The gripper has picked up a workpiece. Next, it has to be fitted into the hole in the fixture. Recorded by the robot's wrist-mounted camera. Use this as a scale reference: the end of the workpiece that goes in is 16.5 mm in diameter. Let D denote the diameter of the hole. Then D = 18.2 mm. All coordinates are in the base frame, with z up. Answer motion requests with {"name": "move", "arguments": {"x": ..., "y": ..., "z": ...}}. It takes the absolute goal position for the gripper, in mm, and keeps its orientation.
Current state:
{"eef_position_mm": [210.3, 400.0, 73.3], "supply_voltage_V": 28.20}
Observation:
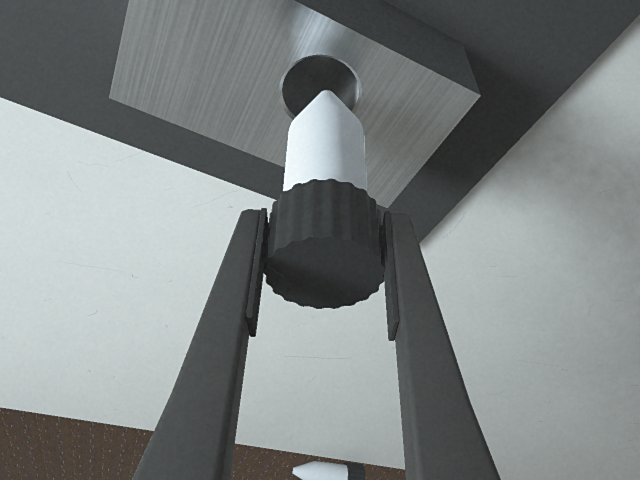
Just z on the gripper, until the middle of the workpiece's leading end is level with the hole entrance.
{"name": "move", "arguments": {"x": 210.3, "y": 400.0, "z": 73.1}}
